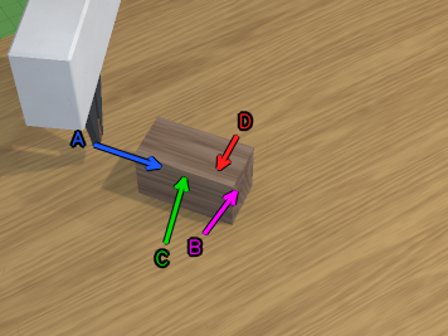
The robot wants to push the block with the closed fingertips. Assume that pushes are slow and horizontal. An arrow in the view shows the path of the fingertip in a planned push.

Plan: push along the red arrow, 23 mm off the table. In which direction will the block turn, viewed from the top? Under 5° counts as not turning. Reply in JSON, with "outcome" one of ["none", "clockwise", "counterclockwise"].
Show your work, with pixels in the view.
The push goes from (236, 136) to (219, 167).
In the view, it goes mostly down.
The center of mass is at (194, 170).
The push's line passes right of the center of mass.
Pushing down, right of the center of mass, turns it clockwise.
Answer: {"outcome": "clockwise"}
